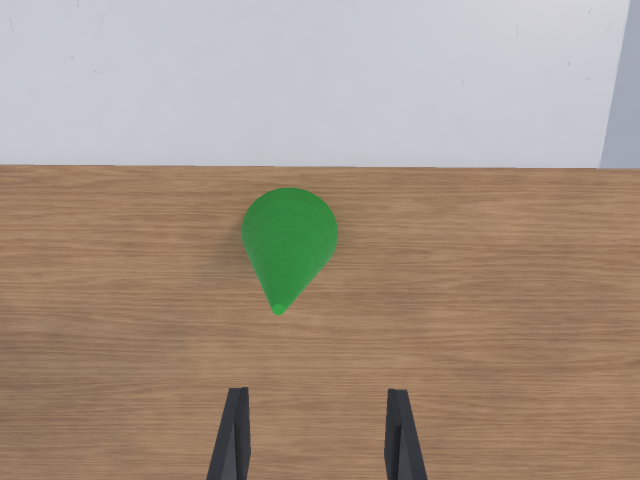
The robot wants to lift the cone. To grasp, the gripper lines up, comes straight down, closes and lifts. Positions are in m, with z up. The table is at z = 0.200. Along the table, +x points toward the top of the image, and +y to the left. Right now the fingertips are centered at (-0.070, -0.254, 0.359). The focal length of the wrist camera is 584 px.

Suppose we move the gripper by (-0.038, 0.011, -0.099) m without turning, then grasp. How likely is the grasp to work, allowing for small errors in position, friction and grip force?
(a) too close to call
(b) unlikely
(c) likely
b

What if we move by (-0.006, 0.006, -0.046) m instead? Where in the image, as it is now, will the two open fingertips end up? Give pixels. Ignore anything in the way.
(248, 353) and (355, 354)
